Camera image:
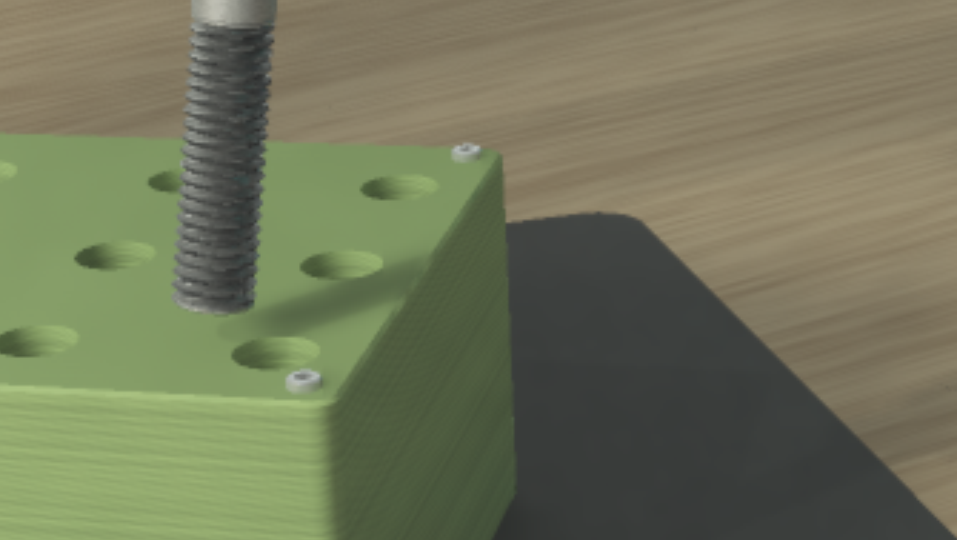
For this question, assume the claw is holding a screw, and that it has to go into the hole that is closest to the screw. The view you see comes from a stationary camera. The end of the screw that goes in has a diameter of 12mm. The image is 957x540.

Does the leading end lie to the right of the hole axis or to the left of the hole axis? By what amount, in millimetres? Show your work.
Leading end at (213, 303), hole at (275, 352)
Gap along the axis ≈ 5.9 mm
Pushed straight in, it lands at (216, 342)
Its miss has a component of 59.0 px left
Scale that way ≈ 7.21 px/mm
Offset = 59.0 / 7.21 = 8.2 mm
Answer: 8.2 mm left
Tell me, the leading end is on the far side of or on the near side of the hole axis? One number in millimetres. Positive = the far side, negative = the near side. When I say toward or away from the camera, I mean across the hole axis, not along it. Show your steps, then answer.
Leading end at (213, 303), hole at (275, 352)
Gap along the axis ≈ 5.9 mm
Pushed straight in, it lands at (216, 342)
Its miss has a component of 14.0 px to the far side
Scale that way ≈ 2.63 px/mm
Offset = 14.0 / 2.63 = 5.3 mm
Answer: +5.3
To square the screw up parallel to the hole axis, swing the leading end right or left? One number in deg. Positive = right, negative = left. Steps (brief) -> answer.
Leading end at (213, 303)
30 mm back along its center line: (227, 93)
If it were straight, that would be at (198, 97)
The difference has a component of 29.2 px right
At about 7.33 px/mm, that's 29.2 / 7.33 = 4.0 mm
Its top leans asin(4.0 / 30) = 8° that way, so its leading end points left
Answer: +8
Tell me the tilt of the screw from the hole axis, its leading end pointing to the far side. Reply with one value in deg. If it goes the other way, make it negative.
-3
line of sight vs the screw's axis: 73 degrees
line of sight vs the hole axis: 69 degrees
